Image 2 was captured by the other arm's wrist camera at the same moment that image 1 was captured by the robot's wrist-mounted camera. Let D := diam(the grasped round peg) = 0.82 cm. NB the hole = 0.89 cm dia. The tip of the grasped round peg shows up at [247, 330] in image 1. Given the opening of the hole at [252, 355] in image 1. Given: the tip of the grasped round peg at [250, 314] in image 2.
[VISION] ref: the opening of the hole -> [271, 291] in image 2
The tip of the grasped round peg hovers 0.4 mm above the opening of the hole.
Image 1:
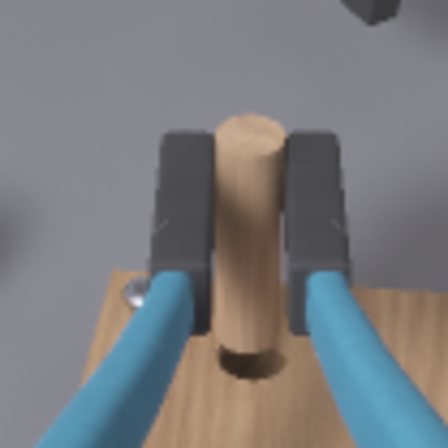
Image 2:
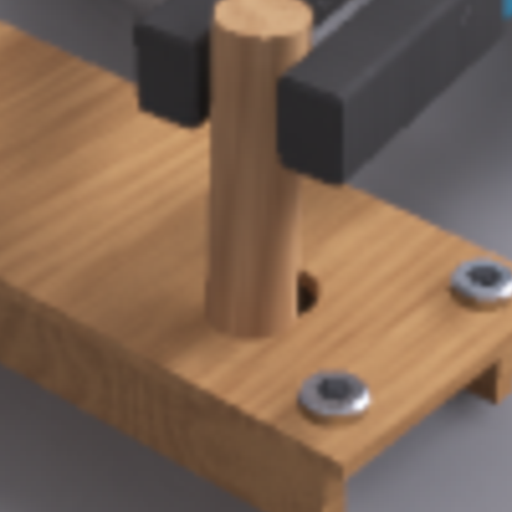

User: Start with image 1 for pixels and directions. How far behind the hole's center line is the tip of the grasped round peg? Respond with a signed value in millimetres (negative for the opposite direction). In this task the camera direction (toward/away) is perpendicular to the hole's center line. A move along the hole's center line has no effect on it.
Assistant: 4
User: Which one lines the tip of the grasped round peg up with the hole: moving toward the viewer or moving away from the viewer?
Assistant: toward
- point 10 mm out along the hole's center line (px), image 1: [253, 291]
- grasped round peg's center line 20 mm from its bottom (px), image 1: [249, 205]
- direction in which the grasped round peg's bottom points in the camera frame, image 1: [-0.01, 0.86, 0.50]
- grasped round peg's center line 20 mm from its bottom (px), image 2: [258, 120]
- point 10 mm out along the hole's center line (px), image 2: [273, 200]
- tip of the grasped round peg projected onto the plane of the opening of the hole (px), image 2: [250, 317]
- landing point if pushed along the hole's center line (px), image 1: [247, 332]
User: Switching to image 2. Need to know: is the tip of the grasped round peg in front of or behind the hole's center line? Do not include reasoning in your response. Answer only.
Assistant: in front
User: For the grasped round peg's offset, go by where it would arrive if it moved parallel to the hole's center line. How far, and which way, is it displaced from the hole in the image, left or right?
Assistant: 2 mm left
